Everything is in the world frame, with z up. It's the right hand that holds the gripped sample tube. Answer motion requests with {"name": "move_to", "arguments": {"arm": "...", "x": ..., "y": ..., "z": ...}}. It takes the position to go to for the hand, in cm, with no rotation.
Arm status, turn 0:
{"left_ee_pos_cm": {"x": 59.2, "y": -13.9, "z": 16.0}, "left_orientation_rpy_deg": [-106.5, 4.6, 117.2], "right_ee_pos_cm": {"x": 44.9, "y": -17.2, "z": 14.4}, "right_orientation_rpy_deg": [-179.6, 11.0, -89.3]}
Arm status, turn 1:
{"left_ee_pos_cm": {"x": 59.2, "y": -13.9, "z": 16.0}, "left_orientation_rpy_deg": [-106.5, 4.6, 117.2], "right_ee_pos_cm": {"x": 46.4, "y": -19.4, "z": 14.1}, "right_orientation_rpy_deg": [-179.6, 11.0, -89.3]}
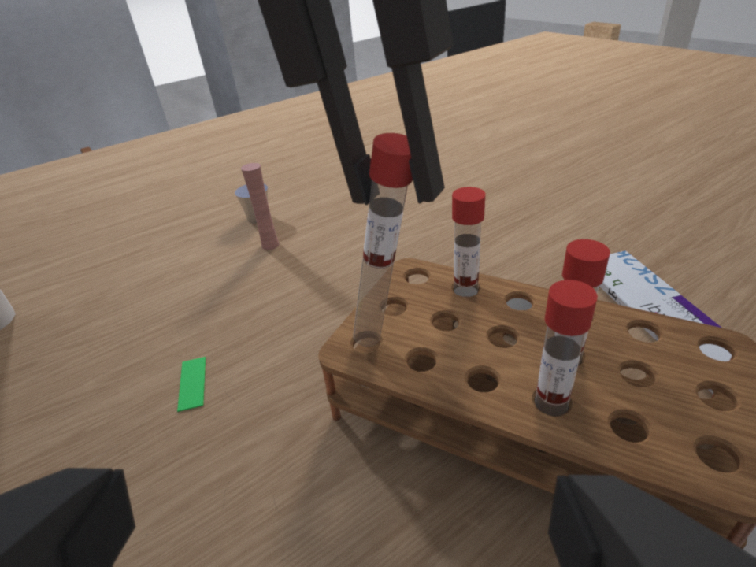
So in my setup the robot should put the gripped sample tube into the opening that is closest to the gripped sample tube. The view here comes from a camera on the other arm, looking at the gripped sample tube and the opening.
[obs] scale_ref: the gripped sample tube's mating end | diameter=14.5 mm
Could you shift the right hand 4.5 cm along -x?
{"name": "move_to", "arguments": {"arm": "right", "x": 41.9, "y": -19.4, "z": 14.1}}
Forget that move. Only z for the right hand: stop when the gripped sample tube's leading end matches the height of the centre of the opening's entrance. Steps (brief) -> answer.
Now at {"x": 46.4, "y": -19.4, "z": 14.1}
Move by {"x": 0.0, "y": 0.0, "z": -0.5}
x: 46.4 + 0.0 = 46.4
y: -19.4 + 0.0 = -19.4
z: 14.1 - 0.5 = 13.6
Answer: {"name": "move_to", "arguments": {"arm": "right", "x": 46.4, "y": -19.4, "z": 13.6}}
